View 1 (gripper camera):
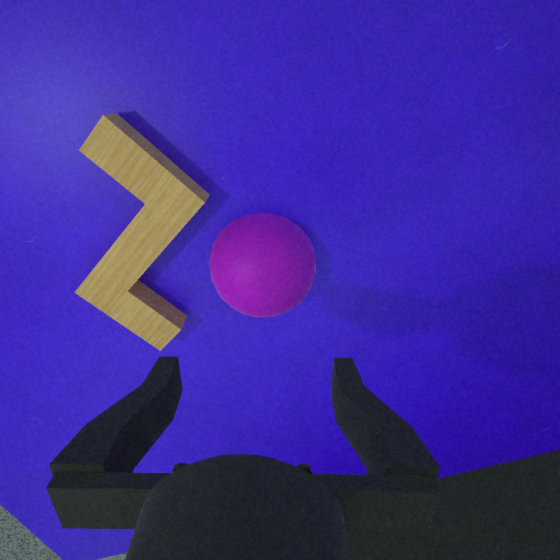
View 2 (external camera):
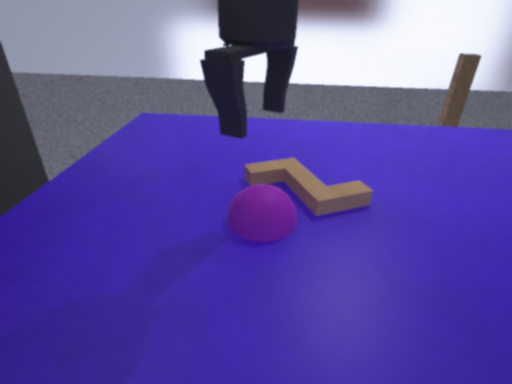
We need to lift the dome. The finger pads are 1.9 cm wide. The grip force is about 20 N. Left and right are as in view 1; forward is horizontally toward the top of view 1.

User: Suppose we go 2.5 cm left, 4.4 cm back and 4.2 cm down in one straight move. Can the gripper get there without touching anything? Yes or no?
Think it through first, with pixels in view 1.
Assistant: Path of the gripper's tip: (256, 374) to (220, 385)
Height above the table: 9.9 cm to 5.8 cm
Nothing is in the way.
Answer: Yes
